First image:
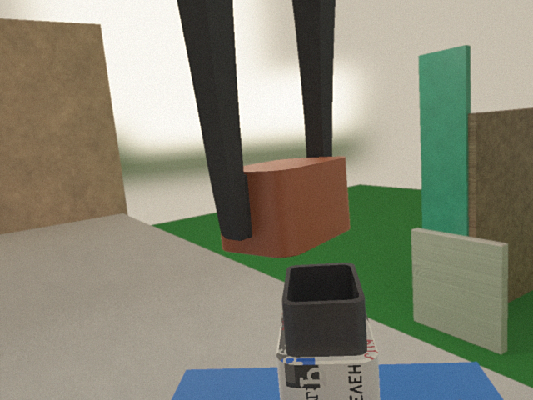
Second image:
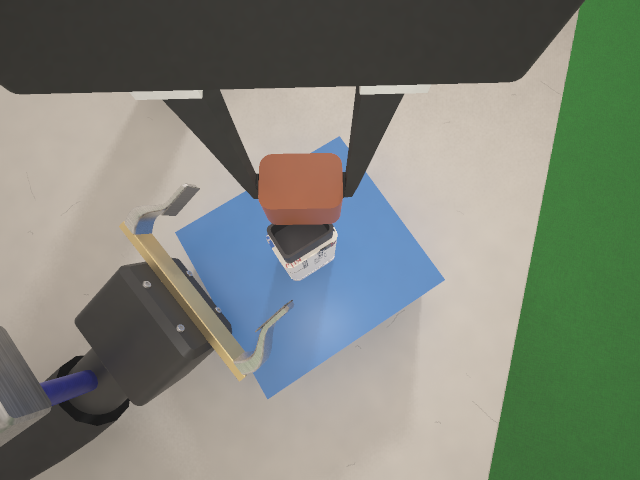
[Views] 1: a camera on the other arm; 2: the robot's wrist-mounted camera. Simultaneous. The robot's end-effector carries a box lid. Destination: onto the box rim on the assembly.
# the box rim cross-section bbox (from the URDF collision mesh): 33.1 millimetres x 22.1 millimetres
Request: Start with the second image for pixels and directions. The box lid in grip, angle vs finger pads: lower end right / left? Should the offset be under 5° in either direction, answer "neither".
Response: neither
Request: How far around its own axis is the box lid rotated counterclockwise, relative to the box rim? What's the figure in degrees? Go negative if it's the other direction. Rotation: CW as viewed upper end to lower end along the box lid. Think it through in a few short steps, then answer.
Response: Across its lower end, its midline runs from [266, 200] to [340, 199]
Matched to the box rim, that would run from [272, 218] to [334, 181]
So it's rolled about 32° clockwise
=> -32
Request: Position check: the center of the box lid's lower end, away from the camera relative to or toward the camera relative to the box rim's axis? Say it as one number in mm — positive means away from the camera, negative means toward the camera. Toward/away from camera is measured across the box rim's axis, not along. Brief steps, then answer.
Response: The second image: lower end at [303, 199], box rim at [300, 228]
The first image: lower end at [288, 237], box rim at [321, 281]
Let g be the gap along the axis, d the offset away from the second image's camera, and s the offset to the right in the second image
s ≈ 4.9 mm
In the second image it looks 14.4 mm out along the axis: 0.29 g + 0.96 d - 0.04 s = 14.4
In the first image it looks 13.8 mm out along the axis: 0.94 g + 0.12 d + 0.33 s = 13.8
Solving: g = 11.5 mm, d = 11.7 mm
=> 11.7
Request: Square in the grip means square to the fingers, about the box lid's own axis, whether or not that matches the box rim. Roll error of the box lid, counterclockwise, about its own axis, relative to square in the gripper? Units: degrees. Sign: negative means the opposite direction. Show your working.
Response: Across its lower end, its midline runs from [266, 200] to [340, 199]
Square in the fingers, that would run from [266, 200] to [340, 199]
So it's rolled about 0°
=> 0
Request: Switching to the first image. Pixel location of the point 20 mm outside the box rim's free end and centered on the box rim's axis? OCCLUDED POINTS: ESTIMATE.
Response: [317, 215]
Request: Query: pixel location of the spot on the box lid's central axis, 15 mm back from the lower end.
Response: [284, 190]
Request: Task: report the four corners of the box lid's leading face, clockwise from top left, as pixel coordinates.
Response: [213, 250], [287, 222], [356, 226], [290, 260]
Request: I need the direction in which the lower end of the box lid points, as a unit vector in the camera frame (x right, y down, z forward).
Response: [0.09, 0.98, 0.16]
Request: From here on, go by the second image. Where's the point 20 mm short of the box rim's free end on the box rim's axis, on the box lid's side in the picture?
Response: [297, 217]
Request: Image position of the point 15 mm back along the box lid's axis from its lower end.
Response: [301, 187]
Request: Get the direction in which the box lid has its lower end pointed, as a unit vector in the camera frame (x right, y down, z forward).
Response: [0.01, 0.25, 0.97]
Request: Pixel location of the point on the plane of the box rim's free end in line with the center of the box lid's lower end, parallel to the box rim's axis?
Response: [304, 207]
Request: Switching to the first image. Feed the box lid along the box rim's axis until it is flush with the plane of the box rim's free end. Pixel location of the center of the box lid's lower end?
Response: [291, 272]
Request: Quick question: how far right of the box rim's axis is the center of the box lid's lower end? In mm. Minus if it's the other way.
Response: -9.0
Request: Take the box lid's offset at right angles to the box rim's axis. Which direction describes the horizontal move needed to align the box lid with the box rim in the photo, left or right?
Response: Right
